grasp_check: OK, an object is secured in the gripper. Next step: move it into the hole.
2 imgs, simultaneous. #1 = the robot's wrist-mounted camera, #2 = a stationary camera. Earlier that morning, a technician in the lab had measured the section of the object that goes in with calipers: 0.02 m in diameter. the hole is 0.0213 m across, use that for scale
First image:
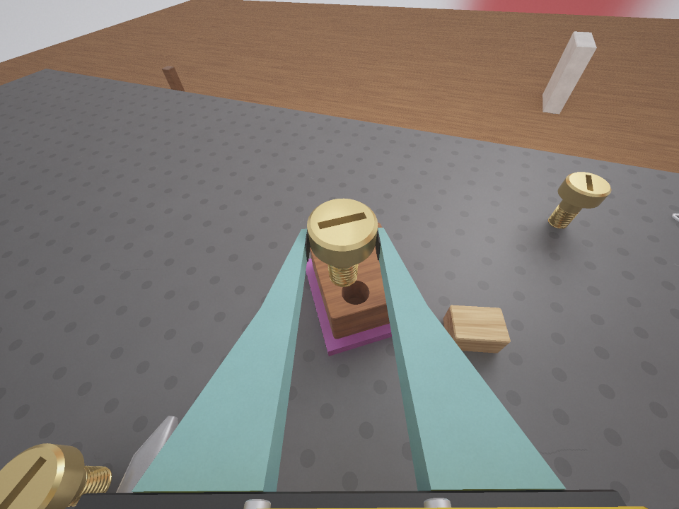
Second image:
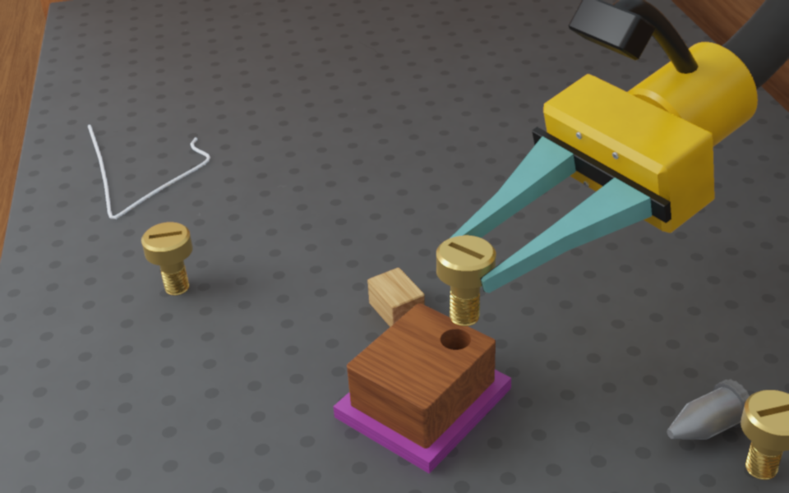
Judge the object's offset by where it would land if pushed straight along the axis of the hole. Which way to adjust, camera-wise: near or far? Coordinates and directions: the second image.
Far.
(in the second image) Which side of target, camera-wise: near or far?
Near.
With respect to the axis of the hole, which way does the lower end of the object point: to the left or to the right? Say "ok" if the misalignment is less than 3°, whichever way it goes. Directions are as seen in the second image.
ok
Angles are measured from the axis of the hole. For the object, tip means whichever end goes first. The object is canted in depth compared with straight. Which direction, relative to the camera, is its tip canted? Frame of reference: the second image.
Toward the camera
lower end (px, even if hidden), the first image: (343, 275)
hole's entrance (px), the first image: (355, 292)
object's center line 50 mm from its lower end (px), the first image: (342, 226)
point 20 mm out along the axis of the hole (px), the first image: (355, 277)
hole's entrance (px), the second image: (455, 339)
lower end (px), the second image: (464, 317)
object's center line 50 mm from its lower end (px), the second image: (466, 256)
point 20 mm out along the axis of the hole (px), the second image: (455, 317)
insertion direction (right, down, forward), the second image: [0.04, 0.79, 0.61]
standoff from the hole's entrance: 25 mm
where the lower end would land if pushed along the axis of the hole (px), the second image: (464, 345)
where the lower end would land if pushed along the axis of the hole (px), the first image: (344, 293)
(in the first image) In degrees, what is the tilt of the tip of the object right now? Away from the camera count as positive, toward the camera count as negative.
+2.2°
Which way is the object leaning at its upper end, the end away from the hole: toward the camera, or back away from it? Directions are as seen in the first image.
Toward the camera
